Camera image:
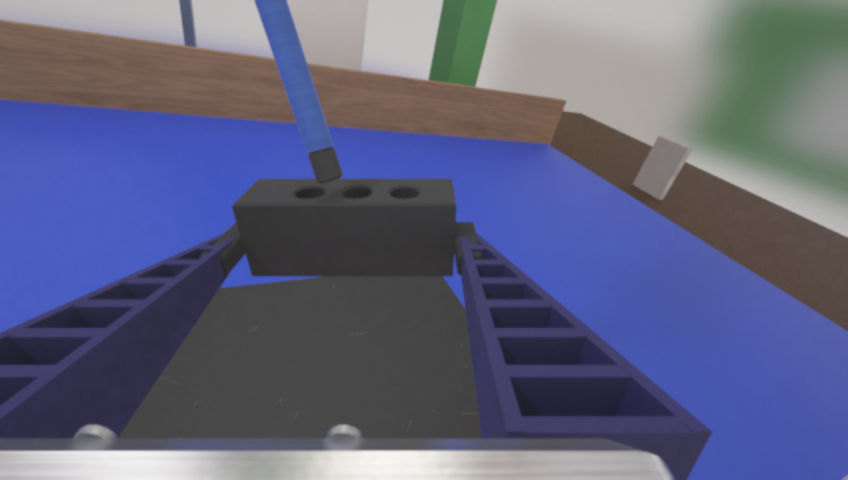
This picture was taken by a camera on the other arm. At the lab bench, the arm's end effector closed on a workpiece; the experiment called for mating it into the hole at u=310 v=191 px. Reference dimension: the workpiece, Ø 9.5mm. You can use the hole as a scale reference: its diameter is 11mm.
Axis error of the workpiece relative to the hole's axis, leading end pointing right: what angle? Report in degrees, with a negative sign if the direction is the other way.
10
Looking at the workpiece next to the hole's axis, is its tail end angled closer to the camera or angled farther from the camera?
Farther
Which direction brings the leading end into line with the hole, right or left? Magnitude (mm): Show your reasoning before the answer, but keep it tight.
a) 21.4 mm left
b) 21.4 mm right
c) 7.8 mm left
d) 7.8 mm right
Leading end at (330, 180), hole at (310, 191)
Gap along the axis ≈ 6.0 mm
Pushed straight in, it lands at (332, 196)
Its miss has a component of 21.9 px right
Scale that way ≈ 2.81 px/mm
Offset = 21.9 / 2.81 = 7.8 mm
Final answer: c
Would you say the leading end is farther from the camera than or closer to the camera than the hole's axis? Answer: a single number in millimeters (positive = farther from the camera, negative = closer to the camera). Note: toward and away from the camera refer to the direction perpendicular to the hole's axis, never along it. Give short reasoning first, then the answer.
Leading end at (330, 180), hole at (310, 191)
Gap along the axis ≈ 6.0 mm
Pushed straight in, it lands at (332, 196)
Its miss has a component of 7.1 px closer to the camera
Scale that way ≈ 1.09 px/mm
Offset = 7.1 / 1.09 = 6.5 mm
Final answer: -6.5
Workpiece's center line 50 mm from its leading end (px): (279, 27)
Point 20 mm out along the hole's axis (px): (301, 138)
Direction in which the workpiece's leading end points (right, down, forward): [0.25, 0.92, 0.29]
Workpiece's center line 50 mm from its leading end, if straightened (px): (308, 16)
